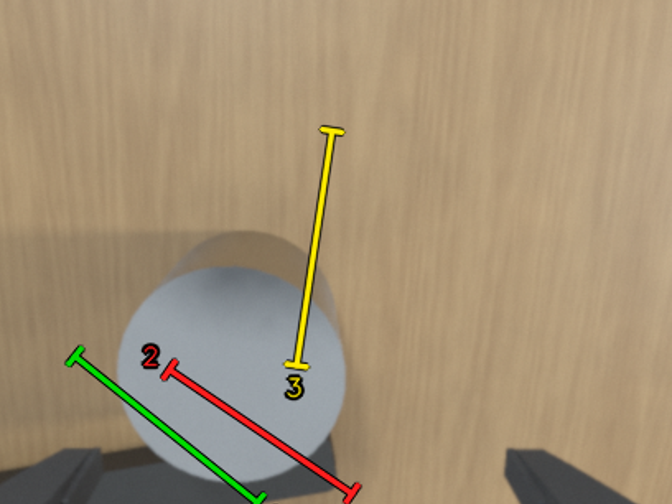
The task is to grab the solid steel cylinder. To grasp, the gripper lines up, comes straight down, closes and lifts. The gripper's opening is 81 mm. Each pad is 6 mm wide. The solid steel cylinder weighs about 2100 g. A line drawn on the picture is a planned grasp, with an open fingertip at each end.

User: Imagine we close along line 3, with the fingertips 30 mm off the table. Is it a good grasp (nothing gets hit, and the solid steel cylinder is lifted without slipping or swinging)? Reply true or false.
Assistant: false
